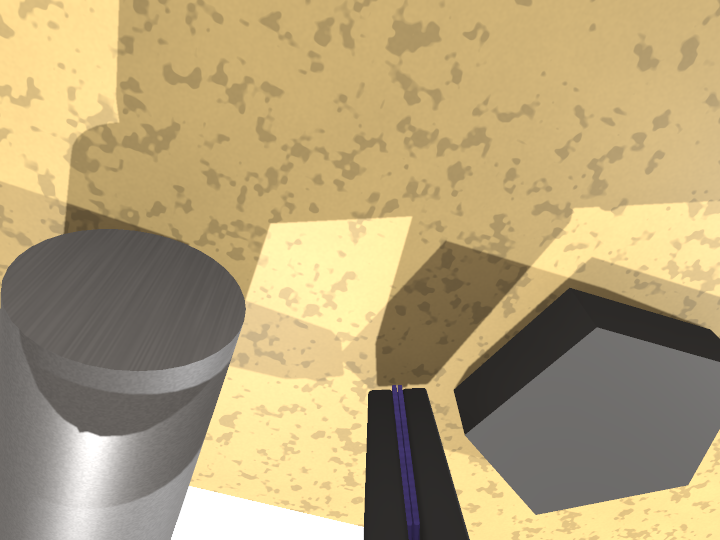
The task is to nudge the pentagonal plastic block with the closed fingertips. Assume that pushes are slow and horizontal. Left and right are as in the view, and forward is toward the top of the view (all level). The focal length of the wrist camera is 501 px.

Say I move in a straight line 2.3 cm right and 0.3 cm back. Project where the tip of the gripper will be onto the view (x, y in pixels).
(496, 415)

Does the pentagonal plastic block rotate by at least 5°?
No

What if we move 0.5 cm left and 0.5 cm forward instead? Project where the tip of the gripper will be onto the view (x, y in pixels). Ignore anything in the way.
(373, 392)

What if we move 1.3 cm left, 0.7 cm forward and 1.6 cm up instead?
(336, 445)
